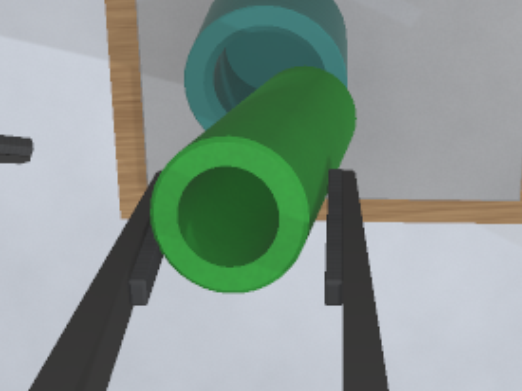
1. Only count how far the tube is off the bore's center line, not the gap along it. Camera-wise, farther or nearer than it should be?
Farther
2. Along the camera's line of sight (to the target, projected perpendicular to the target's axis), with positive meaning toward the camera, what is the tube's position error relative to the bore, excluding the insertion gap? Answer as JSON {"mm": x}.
{"mm": -3.1}
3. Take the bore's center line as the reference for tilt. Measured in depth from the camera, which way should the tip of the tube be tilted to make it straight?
Toward the camera
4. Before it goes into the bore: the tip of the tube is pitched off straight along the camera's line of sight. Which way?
Away from the lens
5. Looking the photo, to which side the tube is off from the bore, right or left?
Right
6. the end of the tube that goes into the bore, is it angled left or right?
right
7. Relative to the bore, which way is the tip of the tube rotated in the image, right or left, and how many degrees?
Right, 8 degrees
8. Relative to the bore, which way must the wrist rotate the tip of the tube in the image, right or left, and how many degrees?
Left, 8 degrees
